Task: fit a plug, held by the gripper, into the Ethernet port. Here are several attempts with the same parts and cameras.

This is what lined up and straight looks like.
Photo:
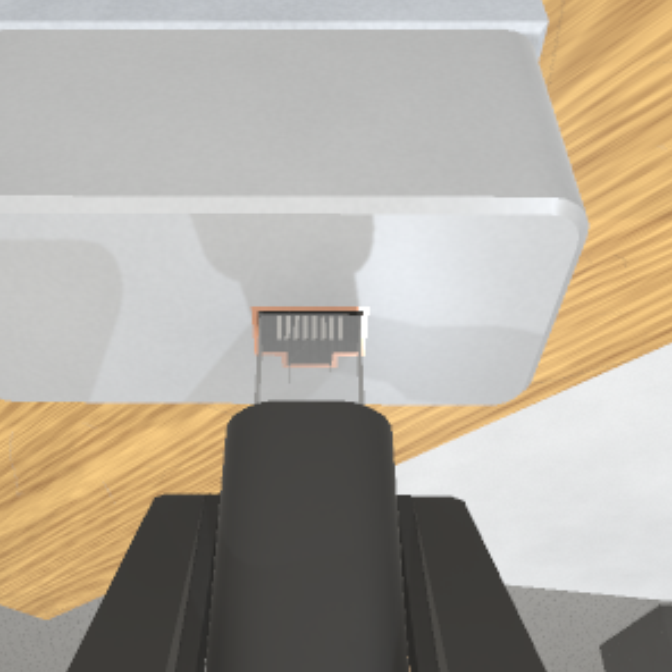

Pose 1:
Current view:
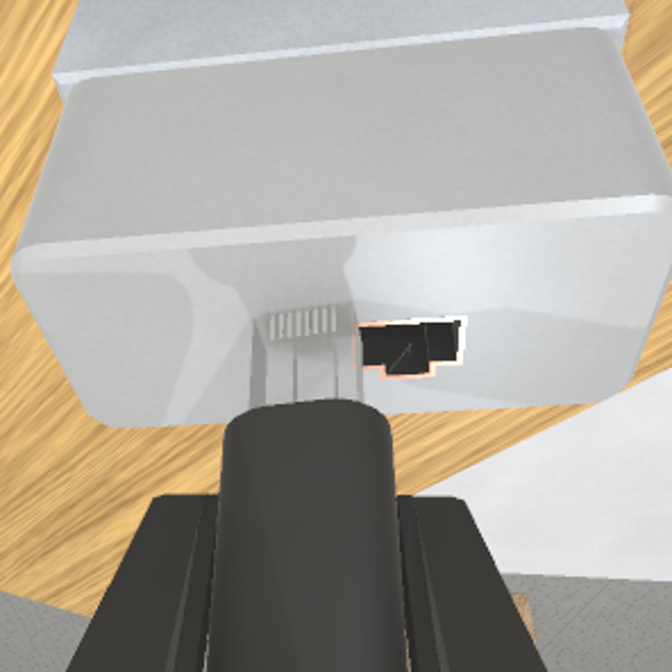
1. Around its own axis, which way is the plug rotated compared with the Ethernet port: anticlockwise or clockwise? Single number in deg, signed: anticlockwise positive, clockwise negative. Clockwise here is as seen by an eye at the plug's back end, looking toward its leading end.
5
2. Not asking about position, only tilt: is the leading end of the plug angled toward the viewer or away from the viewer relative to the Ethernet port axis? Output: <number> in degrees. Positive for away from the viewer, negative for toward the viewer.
-3
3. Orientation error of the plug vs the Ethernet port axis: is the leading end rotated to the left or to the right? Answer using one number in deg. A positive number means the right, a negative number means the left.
0
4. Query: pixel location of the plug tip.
[308, 327]

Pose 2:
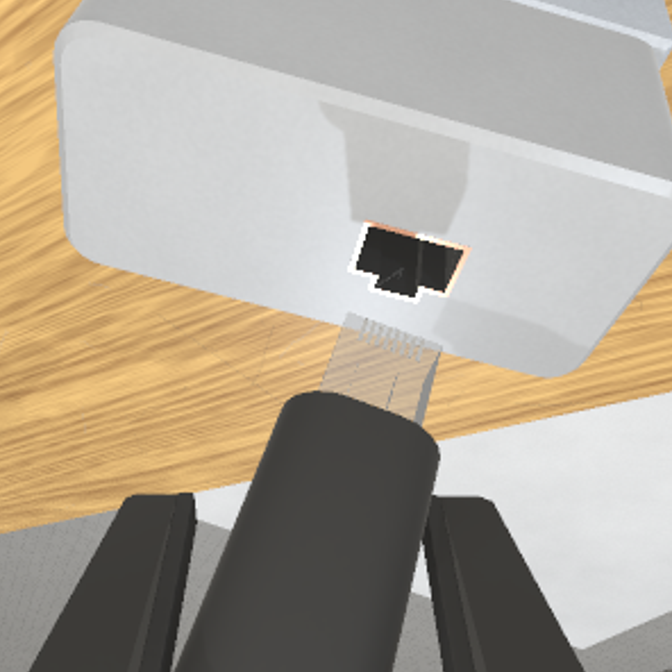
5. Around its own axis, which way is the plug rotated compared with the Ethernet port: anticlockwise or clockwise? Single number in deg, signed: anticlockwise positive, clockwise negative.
0
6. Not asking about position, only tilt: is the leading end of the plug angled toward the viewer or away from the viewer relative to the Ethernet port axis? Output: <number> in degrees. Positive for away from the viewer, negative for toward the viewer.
2
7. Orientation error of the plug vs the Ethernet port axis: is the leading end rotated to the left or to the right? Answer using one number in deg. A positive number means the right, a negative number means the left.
8
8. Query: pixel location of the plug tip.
[387, 345]

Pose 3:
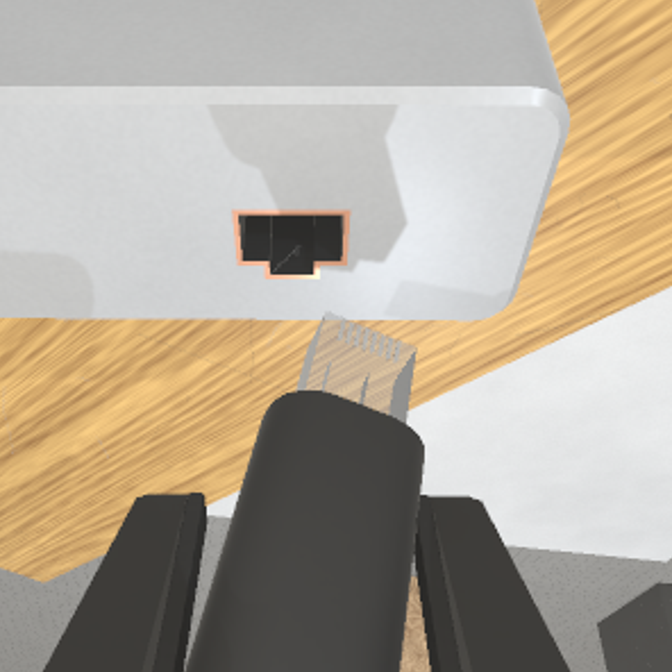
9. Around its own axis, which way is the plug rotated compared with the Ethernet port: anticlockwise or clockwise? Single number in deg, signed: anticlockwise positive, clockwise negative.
-19
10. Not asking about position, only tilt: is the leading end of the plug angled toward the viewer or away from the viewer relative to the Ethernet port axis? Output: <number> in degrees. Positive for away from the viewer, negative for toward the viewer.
7
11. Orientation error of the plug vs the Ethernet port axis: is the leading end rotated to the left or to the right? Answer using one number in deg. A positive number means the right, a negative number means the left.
10
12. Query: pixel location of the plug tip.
[361, 346]

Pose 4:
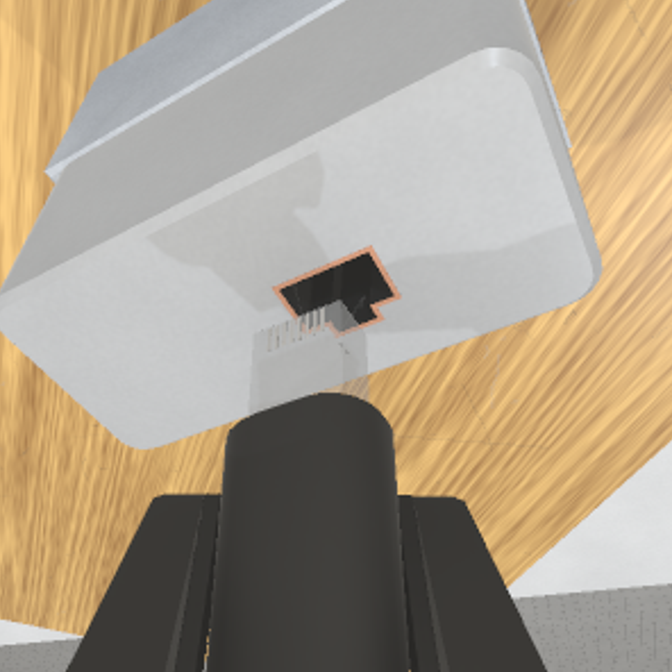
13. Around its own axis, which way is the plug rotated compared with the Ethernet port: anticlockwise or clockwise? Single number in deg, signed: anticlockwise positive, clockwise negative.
-1
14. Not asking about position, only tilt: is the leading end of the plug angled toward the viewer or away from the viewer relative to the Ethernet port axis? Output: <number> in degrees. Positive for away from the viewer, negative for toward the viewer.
-5
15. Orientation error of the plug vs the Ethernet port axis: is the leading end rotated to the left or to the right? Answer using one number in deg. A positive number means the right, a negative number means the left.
-4
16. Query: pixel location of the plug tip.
[309, 333]

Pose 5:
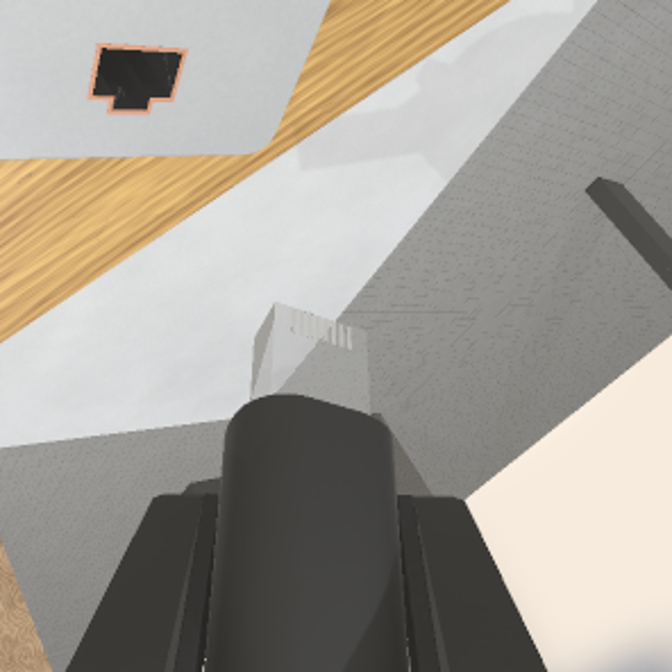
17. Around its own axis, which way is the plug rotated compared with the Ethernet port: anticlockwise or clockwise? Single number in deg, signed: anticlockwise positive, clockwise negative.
-2
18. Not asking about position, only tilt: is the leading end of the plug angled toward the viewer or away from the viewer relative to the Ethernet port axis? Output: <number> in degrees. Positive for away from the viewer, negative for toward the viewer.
21
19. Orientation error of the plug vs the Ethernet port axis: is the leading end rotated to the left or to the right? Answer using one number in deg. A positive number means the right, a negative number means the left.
23
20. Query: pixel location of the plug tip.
[309, 333]

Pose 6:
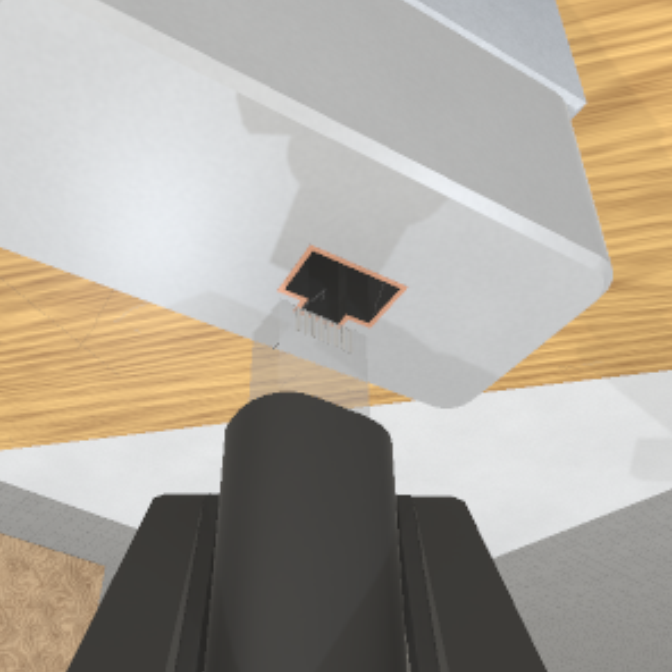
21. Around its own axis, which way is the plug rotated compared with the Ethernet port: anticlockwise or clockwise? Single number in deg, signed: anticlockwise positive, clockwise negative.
-3
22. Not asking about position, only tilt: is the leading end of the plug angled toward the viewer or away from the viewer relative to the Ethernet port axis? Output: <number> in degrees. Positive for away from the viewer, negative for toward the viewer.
1
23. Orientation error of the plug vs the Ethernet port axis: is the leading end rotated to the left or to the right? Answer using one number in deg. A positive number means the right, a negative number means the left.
-1
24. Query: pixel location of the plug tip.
[309, 333]

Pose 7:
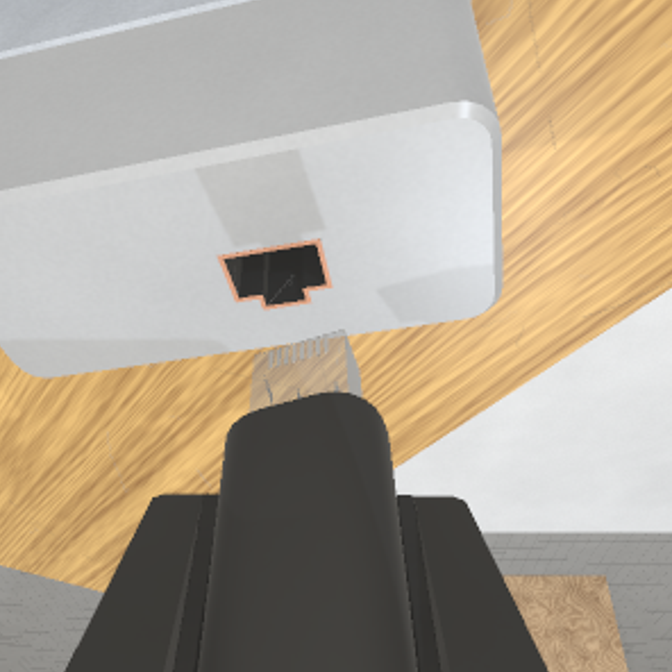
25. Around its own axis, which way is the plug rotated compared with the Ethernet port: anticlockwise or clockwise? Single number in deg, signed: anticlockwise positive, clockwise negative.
7
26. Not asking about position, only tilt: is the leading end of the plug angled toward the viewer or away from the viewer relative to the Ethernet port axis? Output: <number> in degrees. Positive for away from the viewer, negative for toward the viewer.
13
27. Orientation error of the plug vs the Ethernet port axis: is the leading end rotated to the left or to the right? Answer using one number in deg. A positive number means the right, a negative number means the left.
0
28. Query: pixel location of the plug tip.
[307, 361]
